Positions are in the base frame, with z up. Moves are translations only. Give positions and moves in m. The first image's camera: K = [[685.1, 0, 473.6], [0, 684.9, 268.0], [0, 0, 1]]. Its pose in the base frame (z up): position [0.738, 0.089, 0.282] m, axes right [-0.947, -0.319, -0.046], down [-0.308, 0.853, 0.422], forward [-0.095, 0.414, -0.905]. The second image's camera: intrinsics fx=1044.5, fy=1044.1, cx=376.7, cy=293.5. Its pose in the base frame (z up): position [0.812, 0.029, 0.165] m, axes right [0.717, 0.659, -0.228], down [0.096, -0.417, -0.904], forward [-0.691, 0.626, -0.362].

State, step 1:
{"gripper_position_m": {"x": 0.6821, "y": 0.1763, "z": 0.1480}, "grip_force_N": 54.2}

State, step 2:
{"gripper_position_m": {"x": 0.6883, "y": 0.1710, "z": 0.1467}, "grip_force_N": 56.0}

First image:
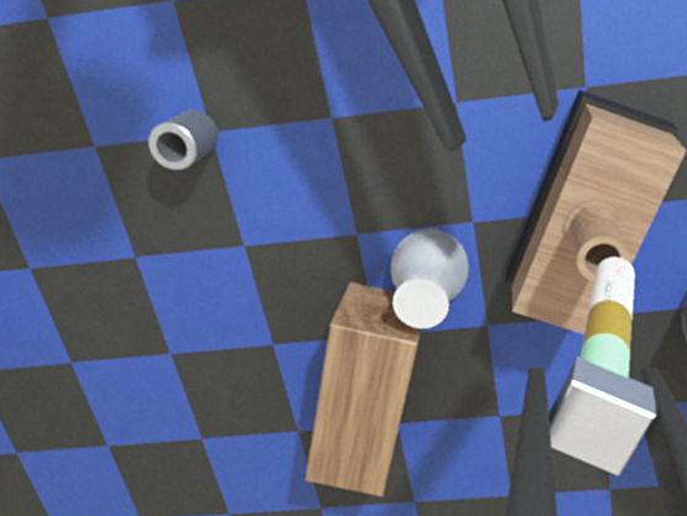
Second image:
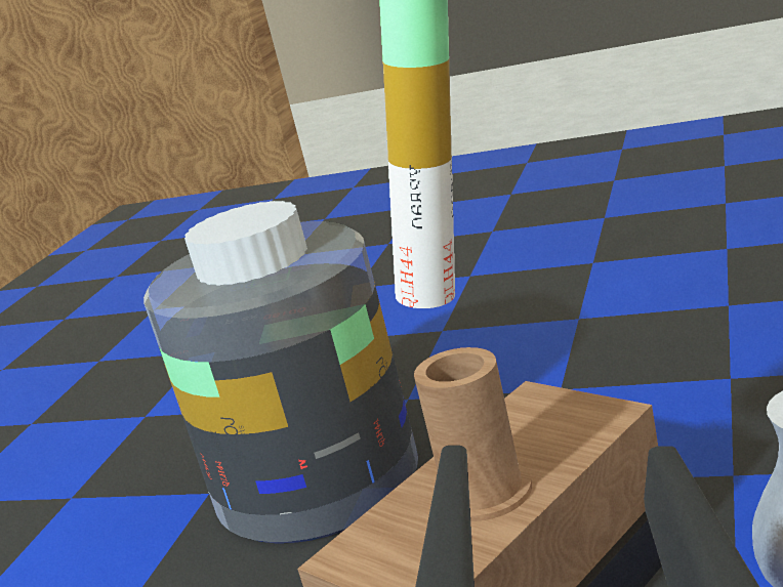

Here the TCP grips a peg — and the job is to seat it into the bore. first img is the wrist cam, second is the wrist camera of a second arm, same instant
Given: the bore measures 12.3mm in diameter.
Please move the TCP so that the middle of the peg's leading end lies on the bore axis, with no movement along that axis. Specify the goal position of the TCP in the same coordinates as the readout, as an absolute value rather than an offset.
{"x": 0.6885, "y": 0.1743, "z": 0.1467}
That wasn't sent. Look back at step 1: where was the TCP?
{"x": 0.6821, "y": 0.1763, "z": 0.1480}
